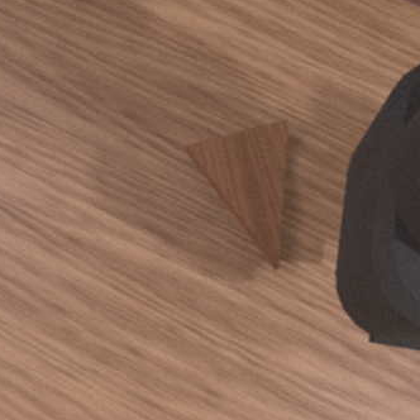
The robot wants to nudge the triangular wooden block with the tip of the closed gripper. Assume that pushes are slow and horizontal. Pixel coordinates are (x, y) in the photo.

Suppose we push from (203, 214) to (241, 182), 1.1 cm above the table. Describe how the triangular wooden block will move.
It slides along with almost no turn.
